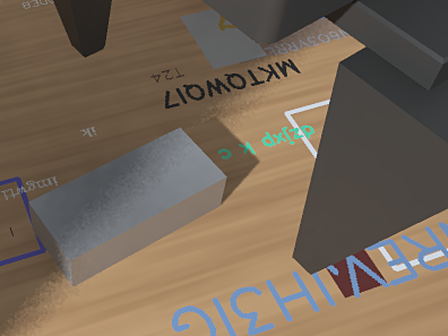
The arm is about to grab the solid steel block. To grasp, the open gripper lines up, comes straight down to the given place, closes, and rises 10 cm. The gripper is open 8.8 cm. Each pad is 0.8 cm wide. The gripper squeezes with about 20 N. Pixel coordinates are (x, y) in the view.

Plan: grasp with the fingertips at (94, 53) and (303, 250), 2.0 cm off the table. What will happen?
The fingers miss it, and close on air.
